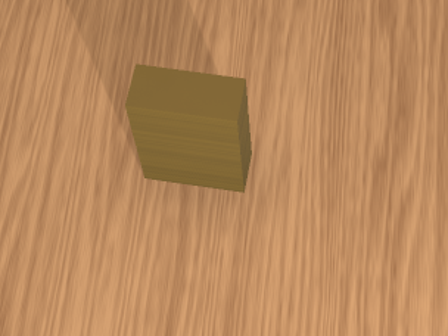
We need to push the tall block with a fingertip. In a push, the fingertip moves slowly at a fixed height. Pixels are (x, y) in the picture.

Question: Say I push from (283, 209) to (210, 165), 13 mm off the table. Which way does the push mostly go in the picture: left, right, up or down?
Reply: left

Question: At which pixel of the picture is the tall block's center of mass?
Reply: (192, 131)

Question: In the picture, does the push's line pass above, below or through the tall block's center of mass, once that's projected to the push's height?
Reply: Through it

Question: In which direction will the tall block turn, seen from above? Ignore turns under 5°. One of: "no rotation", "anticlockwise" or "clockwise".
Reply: no rotation
